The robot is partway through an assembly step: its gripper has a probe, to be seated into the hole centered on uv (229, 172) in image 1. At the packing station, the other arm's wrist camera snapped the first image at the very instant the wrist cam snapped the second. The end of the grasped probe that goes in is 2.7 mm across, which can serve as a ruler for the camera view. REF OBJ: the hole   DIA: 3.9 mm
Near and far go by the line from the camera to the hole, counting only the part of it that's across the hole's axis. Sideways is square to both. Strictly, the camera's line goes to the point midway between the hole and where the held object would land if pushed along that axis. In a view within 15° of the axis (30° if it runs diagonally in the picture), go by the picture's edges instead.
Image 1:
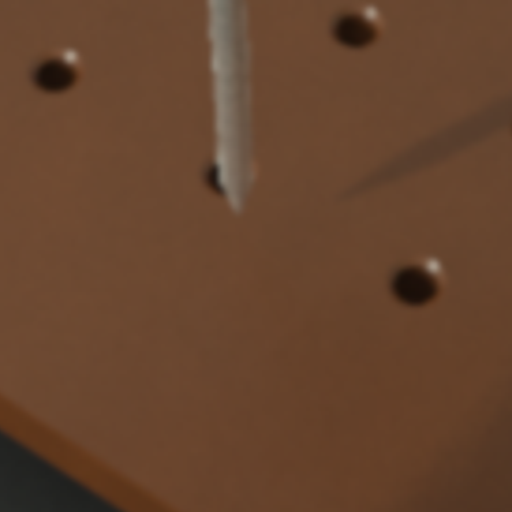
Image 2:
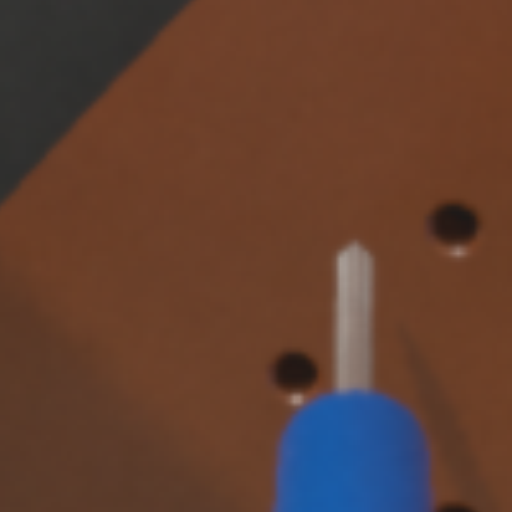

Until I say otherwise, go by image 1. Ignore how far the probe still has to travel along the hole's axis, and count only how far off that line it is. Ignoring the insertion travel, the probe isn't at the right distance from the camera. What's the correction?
Move it farther from the camera.

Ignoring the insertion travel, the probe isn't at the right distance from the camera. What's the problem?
It's too close to the camera.

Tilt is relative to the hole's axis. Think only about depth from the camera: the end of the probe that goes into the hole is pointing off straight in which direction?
Toward the camera

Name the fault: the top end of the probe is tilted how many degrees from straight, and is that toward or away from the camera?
9.4 degrees away from the camera
